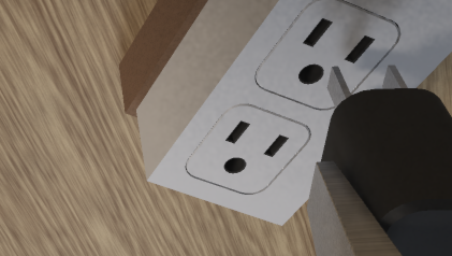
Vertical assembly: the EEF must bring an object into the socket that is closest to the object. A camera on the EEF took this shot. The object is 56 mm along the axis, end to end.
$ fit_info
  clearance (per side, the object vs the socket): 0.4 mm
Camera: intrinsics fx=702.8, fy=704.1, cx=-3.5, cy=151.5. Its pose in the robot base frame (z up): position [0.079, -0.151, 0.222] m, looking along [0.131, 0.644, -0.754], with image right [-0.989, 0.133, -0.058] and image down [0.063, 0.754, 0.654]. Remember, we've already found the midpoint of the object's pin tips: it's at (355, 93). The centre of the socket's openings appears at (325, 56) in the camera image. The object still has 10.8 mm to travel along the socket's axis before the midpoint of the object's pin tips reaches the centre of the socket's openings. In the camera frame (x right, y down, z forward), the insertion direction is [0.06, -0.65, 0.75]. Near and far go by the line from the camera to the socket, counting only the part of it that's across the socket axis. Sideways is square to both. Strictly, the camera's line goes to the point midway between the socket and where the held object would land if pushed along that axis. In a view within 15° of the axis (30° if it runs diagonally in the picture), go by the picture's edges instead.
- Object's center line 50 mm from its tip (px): (423, 239)
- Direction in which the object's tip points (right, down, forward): [0.12, -0.63, 0.76]
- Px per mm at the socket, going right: 4.3
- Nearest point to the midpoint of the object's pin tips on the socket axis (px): (338, 81)
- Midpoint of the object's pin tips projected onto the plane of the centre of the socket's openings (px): (342, 68)

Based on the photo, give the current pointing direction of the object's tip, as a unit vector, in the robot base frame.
[-0.06, 0.03, -1.00]

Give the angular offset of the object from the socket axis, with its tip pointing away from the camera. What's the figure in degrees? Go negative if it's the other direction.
3

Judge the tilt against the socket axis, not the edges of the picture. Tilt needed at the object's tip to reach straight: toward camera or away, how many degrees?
Toward, 3°

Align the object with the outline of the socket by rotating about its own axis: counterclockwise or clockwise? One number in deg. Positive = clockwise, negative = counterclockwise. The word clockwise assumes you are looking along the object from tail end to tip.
27

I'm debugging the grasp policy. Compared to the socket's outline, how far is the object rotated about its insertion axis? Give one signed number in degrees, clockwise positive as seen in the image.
-27°

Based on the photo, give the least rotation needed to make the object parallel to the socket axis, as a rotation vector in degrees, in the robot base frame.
[-2, -4, 0]

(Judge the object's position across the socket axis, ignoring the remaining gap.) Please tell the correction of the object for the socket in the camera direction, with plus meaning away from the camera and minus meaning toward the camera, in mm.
-6 mm

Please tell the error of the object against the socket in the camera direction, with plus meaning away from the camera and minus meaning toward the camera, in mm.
+6 mm

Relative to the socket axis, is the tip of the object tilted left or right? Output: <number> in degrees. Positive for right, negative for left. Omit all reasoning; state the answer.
2

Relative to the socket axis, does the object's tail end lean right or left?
Left

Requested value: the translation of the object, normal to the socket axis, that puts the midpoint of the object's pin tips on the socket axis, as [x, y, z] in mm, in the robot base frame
[4.7, -4.1, 0.0]

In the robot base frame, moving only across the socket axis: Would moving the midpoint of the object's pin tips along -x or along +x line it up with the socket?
+x
